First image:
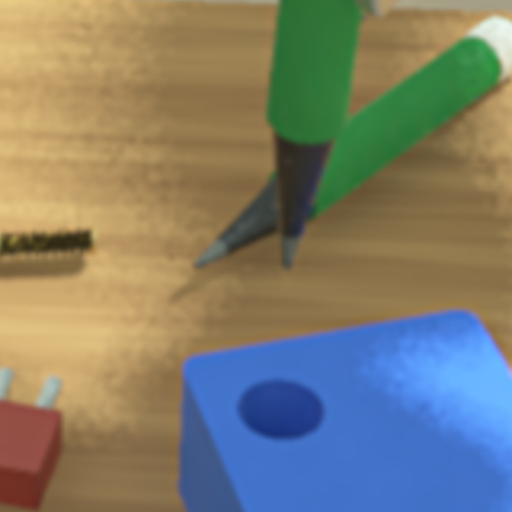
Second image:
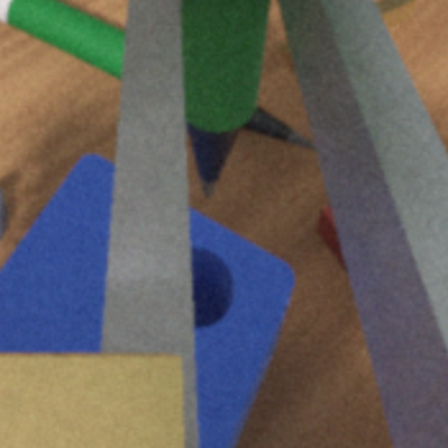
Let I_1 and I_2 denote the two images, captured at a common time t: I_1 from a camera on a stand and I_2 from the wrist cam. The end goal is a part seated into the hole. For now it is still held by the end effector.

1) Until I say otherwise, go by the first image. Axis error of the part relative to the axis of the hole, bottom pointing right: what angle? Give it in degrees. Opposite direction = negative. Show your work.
Bottom at (286, 267)
50 mm back along its center line: (311, 76)
If it were straight, that would be at (299, 75)
The difference has a component of 11.3 px right
At about 4.99 px/mm, that's 11.3 / 4.99 = 2.3 mm
Its rear end leans asin(2.3 / 50) = 3° that way, so its bottom points left
Answer: -3
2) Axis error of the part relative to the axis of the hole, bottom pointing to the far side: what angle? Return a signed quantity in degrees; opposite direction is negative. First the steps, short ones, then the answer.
Bottom at (286, 267)
50 mm back along its center line: (311, 76)
If it were straight, that would be at (299, 75)
The difference has a component of 0.0 px to the far side
At about 2.87 px/mm, that's 0.0 / 2.87 = 0.0 mm
Its rear end leans asin(0.0 / 50) = 0° that way
Answer: 0
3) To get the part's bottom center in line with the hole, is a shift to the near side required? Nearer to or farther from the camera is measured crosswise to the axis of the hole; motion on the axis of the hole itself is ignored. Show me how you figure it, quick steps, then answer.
The first image: bottom at (286, 267), hole at (280, 409)
The second image: bottom at (207, 194), hole at (196, 286)
Let g be the gap along the axis, d the offset away from the first image's camera, and s the offset to the right in the first image
s ≈ -1.0 mm
In the first image it looks 29.8 mm out along the axis: 0.73 g + 0.68 d = 29.8
In the second image it looks 18.3 mm out along the axis: 0.4 g - 0.6 d - 0.69 s = 18.3
Solving: g = 42.0 mm, d = -1.3 mm
Answer: No
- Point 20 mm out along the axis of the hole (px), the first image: (285, 341)
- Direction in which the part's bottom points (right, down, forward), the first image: [-0.06, 0.83, 0.56]
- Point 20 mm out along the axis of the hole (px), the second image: (201, 248)
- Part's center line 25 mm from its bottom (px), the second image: (212, 133)
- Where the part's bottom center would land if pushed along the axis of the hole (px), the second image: (196, 280)
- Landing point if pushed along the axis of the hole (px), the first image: (276, 412)
